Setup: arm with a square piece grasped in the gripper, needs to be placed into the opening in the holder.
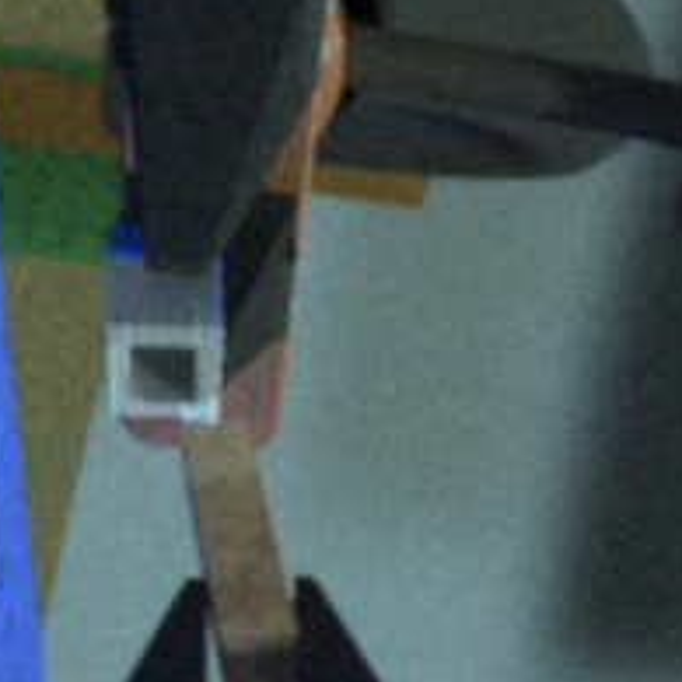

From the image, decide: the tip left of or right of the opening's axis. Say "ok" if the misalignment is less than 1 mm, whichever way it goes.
Right
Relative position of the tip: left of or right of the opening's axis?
Right
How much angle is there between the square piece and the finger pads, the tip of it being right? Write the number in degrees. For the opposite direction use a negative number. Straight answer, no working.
-9
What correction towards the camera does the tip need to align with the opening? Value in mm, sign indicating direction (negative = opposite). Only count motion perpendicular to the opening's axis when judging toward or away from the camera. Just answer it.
11.8
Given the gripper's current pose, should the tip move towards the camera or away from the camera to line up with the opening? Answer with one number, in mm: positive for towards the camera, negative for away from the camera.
11.8
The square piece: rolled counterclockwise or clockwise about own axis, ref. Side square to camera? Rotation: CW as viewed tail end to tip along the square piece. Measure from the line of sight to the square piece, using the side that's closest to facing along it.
Clockwise
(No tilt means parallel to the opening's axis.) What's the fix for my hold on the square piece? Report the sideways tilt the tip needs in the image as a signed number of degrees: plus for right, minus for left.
7°
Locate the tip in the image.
(214, 447)
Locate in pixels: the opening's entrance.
(162, 374)
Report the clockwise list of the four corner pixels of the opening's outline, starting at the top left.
(126, 345), (199, 347), (196, 402), (127, 400)
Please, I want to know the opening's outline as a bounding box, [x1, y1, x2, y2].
[126, 345, 199, 402]
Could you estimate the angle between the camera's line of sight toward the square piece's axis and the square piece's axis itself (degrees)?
44°
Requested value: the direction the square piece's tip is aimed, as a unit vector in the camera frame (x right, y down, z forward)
[-0.17, -0.76, 0.63]
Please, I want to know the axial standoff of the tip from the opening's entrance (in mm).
1.8 mm
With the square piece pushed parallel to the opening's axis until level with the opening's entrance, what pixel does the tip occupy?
(213, 438)
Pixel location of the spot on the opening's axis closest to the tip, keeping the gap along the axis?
(162, 383)
